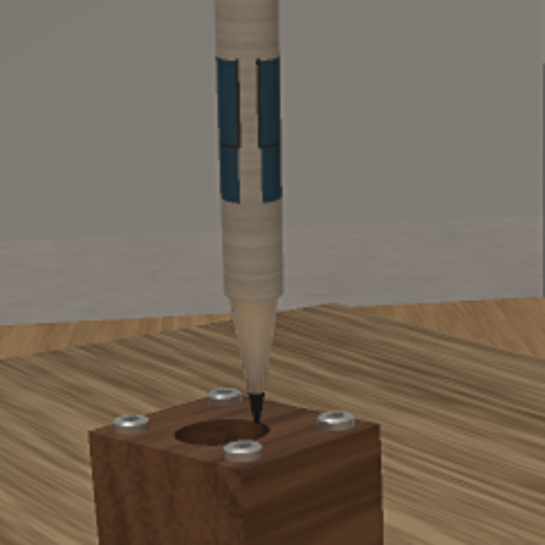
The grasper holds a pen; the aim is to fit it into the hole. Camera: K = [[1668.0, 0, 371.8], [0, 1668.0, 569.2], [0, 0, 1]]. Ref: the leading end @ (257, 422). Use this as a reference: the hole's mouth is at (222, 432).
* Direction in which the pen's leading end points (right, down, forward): [-0.01, 0.89, 0.46]
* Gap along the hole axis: 1.8 mm
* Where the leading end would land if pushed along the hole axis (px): (257, 432)
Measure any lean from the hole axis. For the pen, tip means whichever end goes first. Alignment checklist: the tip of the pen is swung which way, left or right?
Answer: left
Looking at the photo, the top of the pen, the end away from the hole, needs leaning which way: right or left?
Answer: left
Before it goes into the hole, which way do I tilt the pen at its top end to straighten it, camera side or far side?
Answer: Far side
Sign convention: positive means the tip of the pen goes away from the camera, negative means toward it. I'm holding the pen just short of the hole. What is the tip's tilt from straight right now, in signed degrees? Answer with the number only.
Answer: 7
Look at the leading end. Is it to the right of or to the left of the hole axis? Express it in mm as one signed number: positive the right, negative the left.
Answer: +6.2
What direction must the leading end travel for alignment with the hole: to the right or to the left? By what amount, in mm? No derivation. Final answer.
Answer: Left, 6.2 mm
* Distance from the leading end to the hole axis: 6.4 mm
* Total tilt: 7°
